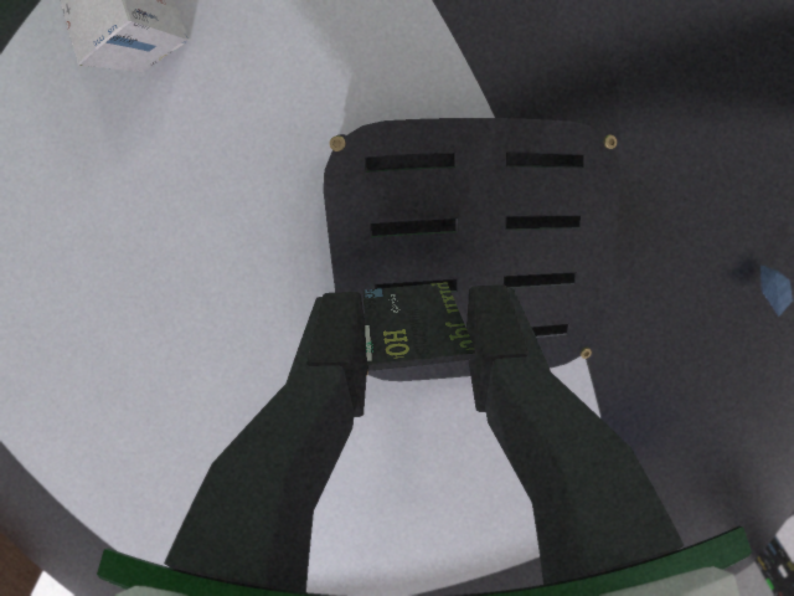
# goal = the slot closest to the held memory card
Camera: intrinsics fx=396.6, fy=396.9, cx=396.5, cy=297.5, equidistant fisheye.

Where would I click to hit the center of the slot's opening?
(416,287)

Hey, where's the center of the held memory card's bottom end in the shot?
(405,289)

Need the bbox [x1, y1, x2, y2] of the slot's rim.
[375, 279, 456, 296]

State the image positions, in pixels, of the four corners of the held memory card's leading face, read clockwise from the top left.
(362,290), (446,282), (446,288), (363,296)

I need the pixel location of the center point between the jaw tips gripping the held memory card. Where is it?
(416,319)

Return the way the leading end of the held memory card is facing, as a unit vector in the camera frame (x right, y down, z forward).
[-0.10, -0.52, 0.85]

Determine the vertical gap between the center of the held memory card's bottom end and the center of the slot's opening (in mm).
12.0

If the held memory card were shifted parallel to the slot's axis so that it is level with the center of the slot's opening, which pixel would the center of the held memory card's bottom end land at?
(403,273)

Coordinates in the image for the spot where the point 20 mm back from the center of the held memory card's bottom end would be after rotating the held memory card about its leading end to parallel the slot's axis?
(409,322)

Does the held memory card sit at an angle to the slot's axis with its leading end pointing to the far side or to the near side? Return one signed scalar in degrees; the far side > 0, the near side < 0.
-7

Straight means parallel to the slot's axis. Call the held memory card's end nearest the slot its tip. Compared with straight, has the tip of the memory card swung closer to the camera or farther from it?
closer

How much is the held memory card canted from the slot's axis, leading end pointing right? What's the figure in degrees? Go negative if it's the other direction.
-3

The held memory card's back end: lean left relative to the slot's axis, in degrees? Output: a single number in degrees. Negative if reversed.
-3

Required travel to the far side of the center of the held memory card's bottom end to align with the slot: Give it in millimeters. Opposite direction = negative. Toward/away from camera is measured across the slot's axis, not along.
+5.4

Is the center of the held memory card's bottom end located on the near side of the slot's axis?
yes

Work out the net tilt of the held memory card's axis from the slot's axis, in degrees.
8
